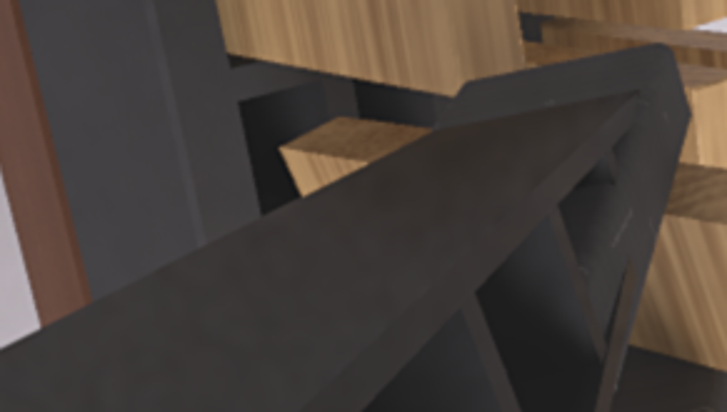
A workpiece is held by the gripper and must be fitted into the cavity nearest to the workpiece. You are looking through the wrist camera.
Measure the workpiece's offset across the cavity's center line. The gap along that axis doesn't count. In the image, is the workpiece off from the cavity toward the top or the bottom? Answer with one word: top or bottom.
bottom

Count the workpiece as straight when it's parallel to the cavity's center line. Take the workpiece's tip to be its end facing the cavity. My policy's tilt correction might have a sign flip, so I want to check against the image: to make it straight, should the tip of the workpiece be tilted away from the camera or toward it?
The tip should be tilted toward the camera.

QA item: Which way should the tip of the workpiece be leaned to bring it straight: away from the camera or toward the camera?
The tip should be leaned 2° toward the camera.

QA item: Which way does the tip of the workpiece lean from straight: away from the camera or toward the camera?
The tip leans 2° away from the camera.

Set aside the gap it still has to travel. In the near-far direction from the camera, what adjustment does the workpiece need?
Move it nearer the camera.

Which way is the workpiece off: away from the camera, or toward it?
away

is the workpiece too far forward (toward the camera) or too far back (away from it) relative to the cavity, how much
too far back, 2.1 mm

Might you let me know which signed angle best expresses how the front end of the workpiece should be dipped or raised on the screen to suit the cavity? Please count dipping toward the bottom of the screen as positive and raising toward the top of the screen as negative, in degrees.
-3°

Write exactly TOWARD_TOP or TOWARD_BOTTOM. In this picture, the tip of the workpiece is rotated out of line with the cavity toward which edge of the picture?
TOWARD_BOTTOM

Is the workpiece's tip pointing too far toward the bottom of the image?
Yes

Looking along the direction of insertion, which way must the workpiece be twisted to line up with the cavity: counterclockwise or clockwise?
clockwise

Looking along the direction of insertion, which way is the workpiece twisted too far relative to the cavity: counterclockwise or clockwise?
counterclockwise
